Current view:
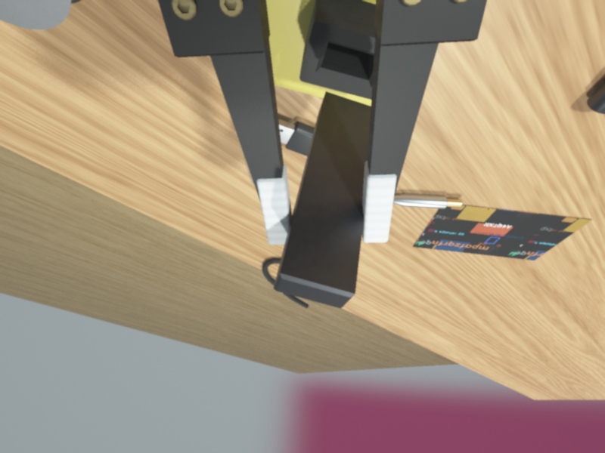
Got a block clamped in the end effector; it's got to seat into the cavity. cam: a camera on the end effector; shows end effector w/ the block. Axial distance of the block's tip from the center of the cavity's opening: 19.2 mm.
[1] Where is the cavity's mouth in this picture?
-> [349, 64]
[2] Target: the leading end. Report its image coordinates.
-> [346, 108]
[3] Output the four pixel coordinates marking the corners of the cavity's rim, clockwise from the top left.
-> [328, 44], [379, 59], [368, 83], [320, 70]
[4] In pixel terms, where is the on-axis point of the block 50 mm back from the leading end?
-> [326, 220]
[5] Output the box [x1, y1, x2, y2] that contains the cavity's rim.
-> [320, 44, 379, 83]
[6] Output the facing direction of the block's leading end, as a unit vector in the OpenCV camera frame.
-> [0.18, -0.80, 0.57]
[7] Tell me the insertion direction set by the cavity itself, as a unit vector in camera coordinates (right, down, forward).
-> [0.09, -0.85, 0.52]
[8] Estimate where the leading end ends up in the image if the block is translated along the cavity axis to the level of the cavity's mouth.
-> [348, 75]
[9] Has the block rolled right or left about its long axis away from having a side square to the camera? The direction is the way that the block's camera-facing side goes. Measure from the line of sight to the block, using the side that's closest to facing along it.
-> Right
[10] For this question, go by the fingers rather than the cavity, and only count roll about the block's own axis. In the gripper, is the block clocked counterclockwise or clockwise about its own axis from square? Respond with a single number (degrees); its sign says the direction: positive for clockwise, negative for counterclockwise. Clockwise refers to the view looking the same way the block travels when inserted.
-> 17
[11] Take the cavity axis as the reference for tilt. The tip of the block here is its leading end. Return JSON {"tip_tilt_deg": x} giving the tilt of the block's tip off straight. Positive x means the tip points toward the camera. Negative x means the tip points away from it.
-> {"tip_tilt_deg": -4}
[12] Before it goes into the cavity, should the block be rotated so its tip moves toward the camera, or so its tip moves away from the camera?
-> It should be rotated so its tip moves toward the camera.
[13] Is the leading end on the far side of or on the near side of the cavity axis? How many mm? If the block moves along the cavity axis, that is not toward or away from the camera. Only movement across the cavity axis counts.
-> Far side, 4.3 mm
